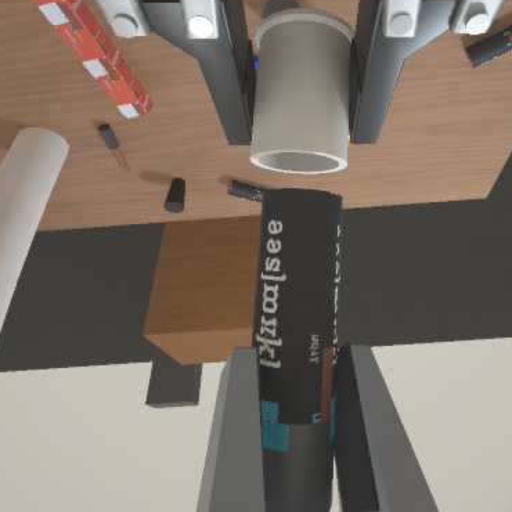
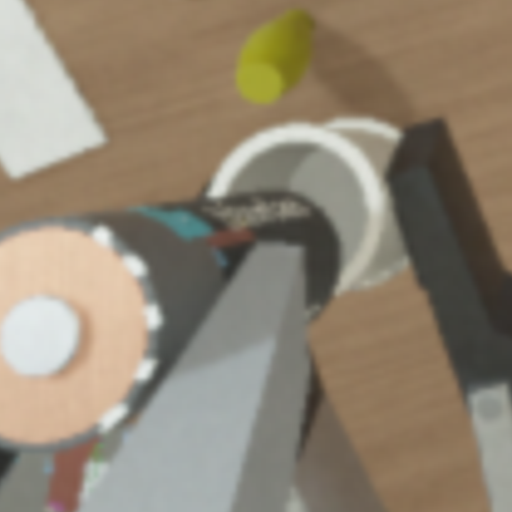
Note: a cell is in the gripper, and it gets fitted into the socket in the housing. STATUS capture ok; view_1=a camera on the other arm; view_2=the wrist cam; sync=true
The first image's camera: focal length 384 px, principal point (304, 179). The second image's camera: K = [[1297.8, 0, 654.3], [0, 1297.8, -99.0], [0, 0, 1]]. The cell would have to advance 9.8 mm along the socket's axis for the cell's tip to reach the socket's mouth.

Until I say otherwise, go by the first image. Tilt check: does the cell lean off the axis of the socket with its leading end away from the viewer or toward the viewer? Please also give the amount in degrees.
0.0 degrees
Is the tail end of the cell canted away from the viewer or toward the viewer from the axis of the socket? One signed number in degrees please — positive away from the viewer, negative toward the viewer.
0.0
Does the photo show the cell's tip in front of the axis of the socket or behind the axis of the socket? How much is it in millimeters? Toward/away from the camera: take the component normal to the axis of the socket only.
In front, 5.9 mm
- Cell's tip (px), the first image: (302, 194)
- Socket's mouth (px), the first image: (298, 163)
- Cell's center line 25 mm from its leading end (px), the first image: (297, 293)
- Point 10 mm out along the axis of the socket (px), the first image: (296, 198)
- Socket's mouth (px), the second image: (294, 215)
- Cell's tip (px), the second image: (271, 262)
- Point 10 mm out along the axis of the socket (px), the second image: (274, 219)
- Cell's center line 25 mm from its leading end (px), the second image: (212, 281)
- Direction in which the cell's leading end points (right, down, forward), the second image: [0.01, 0.18, 0.98]
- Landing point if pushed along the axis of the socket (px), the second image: (290, 256)
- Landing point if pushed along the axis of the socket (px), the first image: (304, 158)
